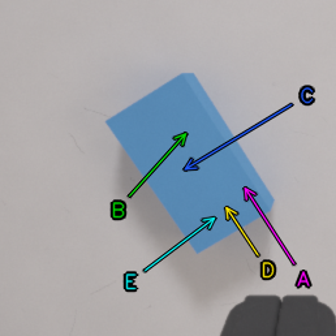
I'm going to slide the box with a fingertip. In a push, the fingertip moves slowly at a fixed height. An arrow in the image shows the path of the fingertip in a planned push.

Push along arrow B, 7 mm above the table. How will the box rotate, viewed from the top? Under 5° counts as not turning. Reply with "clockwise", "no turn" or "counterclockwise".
clockwise
